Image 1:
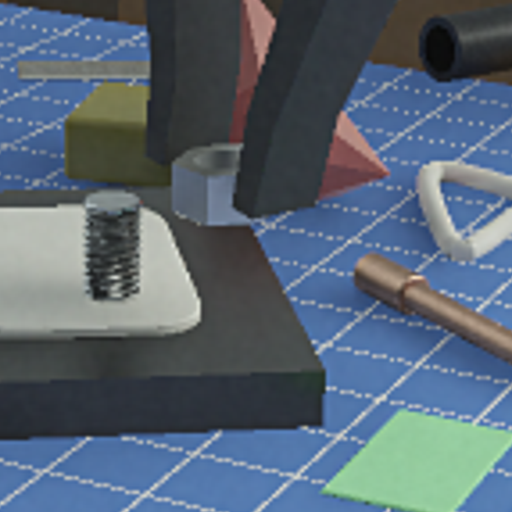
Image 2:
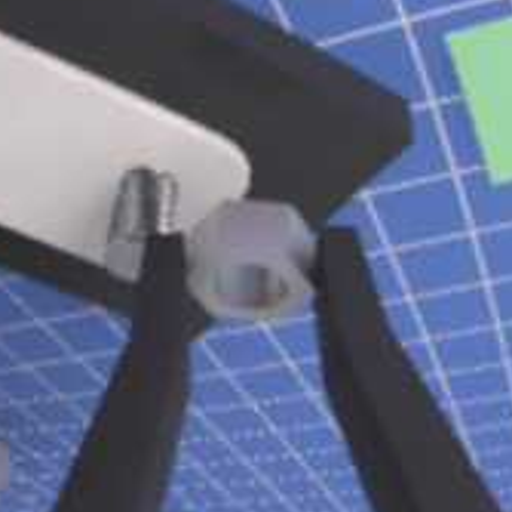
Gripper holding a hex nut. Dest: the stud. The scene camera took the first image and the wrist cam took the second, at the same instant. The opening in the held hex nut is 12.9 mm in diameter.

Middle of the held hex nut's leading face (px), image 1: (228, 209)
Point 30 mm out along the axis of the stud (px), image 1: (114, 54)
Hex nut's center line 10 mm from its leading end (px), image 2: (248, 286)
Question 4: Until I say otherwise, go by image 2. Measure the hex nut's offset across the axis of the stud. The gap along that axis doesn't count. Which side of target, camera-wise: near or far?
Near.
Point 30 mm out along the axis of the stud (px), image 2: (106, 408)
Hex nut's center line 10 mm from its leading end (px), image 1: (227, 161)
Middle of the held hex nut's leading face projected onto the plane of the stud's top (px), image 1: (227, 218)
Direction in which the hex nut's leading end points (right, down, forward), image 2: [0.13, -0.81, 0.58]
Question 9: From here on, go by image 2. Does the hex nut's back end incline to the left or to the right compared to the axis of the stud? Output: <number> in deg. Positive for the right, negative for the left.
-1.3
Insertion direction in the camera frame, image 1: [-0.04, 0.91, 0.42]
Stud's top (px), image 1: (112, 199)
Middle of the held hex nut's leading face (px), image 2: (254, 237)
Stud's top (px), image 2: (133, 263)
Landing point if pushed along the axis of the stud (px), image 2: (254, 228)
